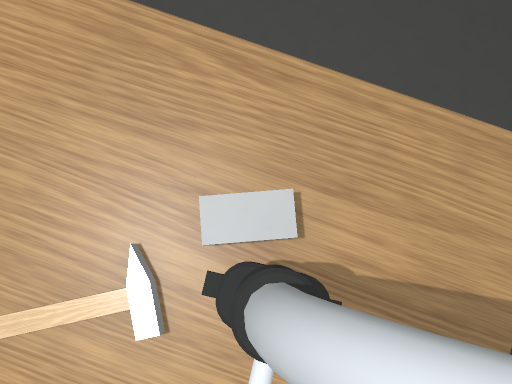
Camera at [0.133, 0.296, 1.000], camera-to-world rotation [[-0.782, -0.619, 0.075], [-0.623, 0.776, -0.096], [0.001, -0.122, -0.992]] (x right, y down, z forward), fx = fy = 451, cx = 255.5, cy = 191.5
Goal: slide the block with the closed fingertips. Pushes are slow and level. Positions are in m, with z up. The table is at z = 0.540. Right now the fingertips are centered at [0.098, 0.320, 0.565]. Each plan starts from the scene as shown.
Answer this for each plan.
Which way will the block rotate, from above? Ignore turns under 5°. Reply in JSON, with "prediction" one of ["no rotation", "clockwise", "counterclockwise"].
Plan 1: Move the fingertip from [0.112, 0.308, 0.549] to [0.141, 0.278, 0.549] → {"prediction": "counterclockwise"}
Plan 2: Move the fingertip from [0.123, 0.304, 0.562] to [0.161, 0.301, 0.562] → {"prediction": "clockwise"}
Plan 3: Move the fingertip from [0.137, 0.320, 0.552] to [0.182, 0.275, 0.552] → {"prediction": "clockwise"}
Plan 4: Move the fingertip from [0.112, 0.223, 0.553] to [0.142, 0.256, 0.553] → {"prediction": "no rotation"}
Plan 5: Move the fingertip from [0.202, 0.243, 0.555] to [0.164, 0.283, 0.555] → {"prediction": "counterclockwise"}
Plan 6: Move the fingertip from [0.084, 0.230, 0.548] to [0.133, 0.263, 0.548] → {"prediction": "no rotation"}
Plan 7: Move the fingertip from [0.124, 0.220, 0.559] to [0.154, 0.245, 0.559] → {"prediction": "counterclockwise"}
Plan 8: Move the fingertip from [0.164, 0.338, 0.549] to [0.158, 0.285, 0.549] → {"prediction": "clockwise"}
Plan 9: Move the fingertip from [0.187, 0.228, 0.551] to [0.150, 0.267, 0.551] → {"prediction": "clockwise"}
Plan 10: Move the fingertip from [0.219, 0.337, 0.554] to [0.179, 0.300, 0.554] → {"prediction": "no rotation"}
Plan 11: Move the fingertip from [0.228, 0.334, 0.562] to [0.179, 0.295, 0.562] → {"prediction": "no rotation"}
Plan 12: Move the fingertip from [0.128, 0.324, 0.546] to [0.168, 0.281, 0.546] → {"prediction": "clockwise"}
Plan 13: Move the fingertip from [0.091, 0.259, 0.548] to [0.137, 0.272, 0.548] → {"prediction": "no rotation"}
